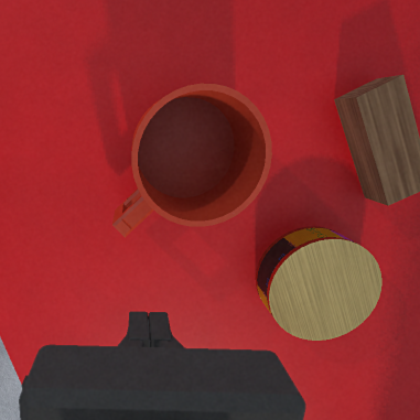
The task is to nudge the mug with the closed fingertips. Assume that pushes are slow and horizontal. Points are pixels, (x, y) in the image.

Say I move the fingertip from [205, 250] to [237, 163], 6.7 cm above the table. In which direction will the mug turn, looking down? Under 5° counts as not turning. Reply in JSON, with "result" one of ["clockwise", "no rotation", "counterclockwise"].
{"result": "counterclockwise"}
